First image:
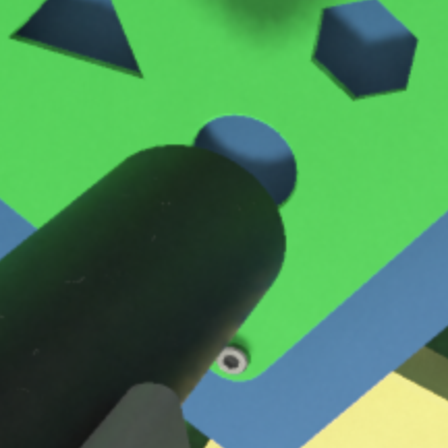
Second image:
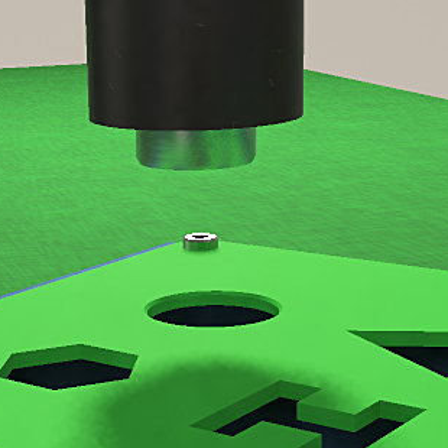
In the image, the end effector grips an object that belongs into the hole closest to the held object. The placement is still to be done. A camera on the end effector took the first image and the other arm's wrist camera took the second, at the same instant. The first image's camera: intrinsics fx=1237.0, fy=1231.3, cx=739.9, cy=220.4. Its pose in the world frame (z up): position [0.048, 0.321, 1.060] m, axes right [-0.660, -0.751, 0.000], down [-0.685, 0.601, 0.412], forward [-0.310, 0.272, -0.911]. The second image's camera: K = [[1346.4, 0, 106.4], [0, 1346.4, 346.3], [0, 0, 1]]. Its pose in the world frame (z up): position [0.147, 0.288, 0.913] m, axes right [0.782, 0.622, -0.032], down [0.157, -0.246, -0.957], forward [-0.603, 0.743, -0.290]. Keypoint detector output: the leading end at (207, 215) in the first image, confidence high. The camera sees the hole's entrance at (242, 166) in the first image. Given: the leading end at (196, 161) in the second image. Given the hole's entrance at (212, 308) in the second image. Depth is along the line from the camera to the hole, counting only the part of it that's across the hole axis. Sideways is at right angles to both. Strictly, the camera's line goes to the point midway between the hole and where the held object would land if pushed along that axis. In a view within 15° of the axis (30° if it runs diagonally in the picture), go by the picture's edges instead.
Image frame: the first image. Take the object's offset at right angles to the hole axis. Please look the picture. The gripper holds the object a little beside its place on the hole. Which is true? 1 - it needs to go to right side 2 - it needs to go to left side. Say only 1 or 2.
2

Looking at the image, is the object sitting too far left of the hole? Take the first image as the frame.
No

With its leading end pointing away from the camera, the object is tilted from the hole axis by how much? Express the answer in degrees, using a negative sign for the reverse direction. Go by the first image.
0
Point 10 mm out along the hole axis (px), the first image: (219, 188)
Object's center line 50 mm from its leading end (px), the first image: (42, 385)
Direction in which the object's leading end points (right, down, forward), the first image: [0.00, -0.41, 0.91]
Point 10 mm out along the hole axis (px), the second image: (212, 237)
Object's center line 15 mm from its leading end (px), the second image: (194, 46)
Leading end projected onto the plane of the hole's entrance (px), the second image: (197, 309)
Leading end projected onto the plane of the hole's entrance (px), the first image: (254, 166)

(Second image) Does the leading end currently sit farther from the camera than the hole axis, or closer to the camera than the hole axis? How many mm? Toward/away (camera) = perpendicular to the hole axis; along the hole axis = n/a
Closer, 0.5 mm
